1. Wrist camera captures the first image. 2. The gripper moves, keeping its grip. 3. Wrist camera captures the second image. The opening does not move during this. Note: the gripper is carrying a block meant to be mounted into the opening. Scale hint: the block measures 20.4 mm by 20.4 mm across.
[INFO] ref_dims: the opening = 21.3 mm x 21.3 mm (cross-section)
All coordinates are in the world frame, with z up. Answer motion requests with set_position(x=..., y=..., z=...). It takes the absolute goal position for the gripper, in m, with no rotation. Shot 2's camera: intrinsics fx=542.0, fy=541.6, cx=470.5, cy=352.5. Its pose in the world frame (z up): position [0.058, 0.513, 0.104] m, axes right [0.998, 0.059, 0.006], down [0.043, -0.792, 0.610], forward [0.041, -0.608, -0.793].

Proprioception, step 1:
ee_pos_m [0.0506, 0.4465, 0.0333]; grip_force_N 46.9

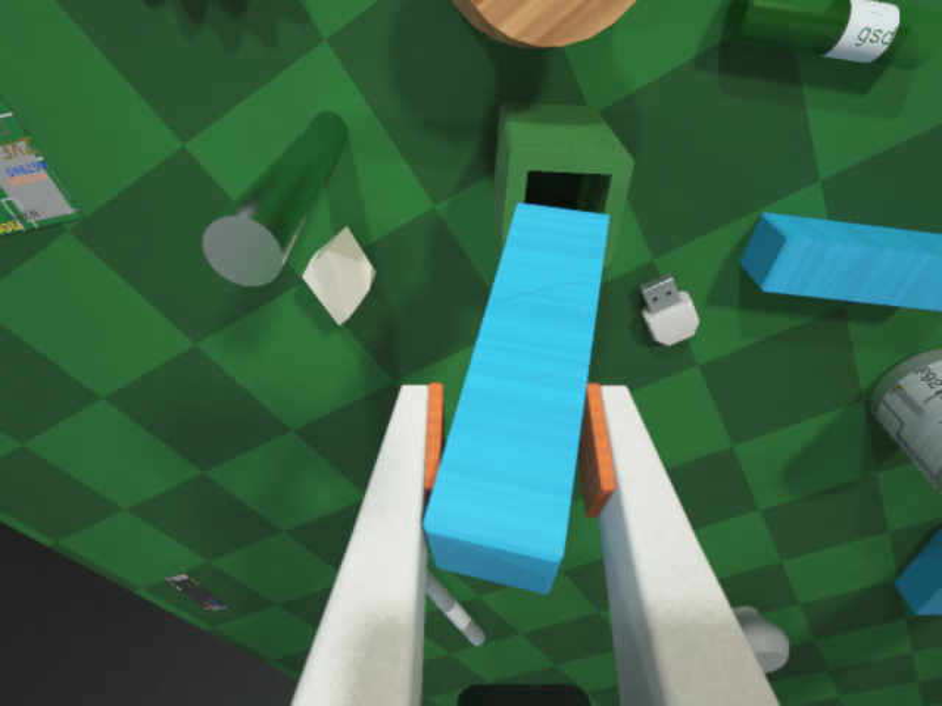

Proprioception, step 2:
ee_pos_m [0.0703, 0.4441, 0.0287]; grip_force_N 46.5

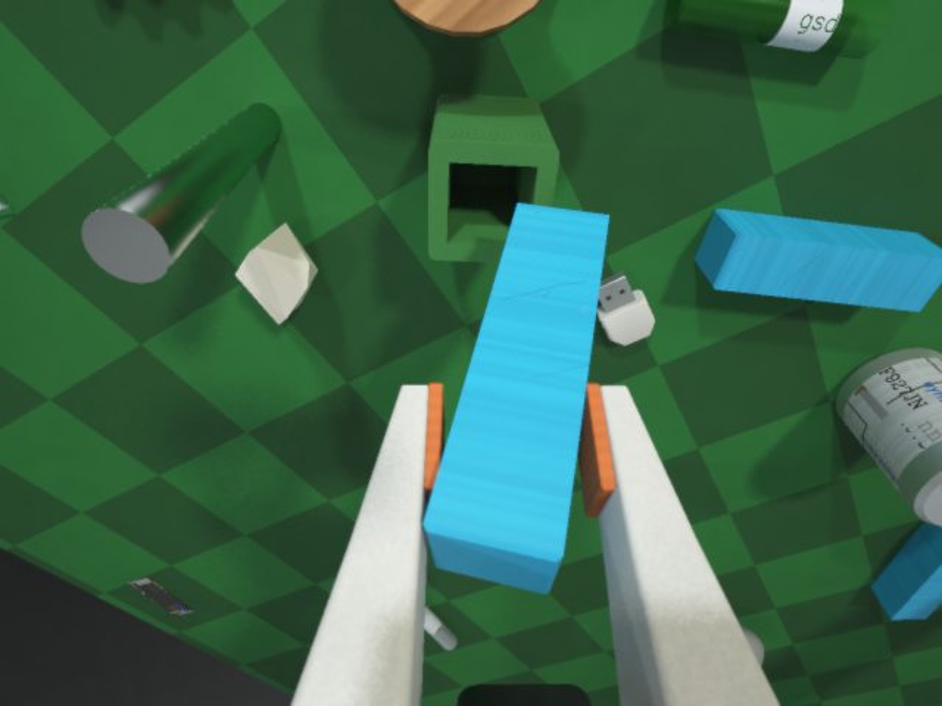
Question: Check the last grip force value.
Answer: 46.5 N
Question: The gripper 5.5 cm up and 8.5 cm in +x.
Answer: set_position(x=0.1553, y=0.4441, z=0.0837)
